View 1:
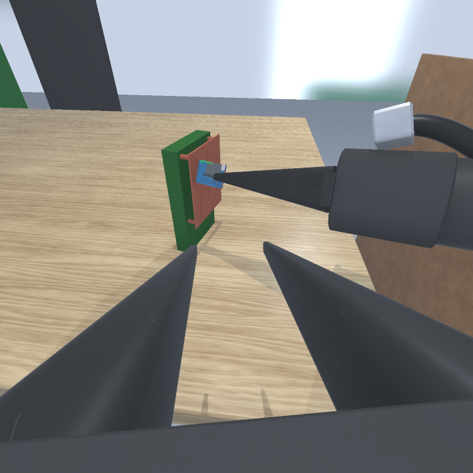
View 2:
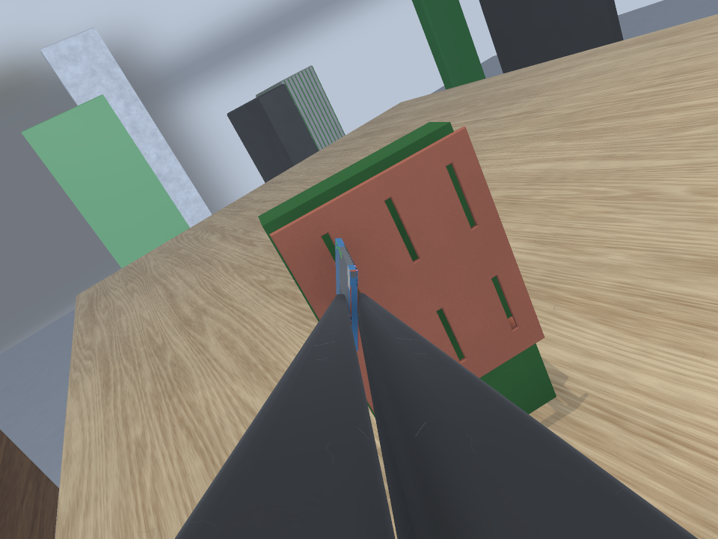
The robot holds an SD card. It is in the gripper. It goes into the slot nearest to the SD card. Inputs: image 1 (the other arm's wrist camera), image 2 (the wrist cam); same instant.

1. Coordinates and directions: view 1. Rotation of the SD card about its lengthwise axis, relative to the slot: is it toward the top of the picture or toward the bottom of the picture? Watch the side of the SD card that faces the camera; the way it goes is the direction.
Up
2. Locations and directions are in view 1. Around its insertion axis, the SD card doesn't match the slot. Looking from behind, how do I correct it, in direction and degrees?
Counter-clockwise by 25°
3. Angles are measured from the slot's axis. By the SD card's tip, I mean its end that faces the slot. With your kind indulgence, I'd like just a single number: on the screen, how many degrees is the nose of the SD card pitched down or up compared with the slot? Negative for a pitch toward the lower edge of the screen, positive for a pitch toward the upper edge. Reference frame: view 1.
+3°
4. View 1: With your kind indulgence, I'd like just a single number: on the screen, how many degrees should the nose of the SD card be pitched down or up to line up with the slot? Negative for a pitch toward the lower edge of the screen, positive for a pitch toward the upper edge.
-3°
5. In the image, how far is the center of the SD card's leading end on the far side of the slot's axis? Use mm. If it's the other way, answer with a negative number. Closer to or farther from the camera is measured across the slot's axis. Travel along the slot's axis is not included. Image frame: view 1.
-1
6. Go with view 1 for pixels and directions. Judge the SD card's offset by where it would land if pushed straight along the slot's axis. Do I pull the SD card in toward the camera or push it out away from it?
Push it out away from the camera, 1 mm.
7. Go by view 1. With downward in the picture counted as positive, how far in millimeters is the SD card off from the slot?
+2 mm
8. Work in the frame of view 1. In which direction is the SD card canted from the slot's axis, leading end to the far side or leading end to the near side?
Far side
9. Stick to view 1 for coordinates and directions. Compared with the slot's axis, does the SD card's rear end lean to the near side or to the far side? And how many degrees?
Near side, 6°
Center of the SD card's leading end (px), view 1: (197, 171)
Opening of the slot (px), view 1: (198, 169)
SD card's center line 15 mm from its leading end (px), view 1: (209, 173)
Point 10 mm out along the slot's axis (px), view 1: (206, 170)
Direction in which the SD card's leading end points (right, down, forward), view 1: [-0.89, -0.28, 0.37]
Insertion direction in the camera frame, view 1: [-0.93, -0.22, 0.29]
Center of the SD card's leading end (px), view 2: (338, 272)
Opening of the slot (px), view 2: (341, 266)
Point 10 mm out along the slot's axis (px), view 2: (349, 274)
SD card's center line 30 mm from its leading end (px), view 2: (353, 309)
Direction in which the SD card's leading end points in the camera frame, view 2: [-0.17, -0.33, 0.93]
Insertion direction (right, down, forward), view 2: [-0.27, -0.28, 0.92]
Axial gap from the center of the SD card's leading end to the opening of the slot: 1 mm
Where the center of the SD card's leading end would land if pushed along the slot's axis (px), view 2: (338, 272)
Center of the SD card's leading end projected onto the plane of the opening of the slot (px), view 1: (197, 170)
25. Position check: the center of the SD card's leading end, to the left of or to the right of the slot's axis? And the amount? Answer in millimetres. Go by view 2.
Left, 1 mm
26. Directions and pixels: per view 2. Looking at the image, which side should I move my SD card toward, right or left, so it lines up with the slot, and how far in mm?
Right, 1 mm
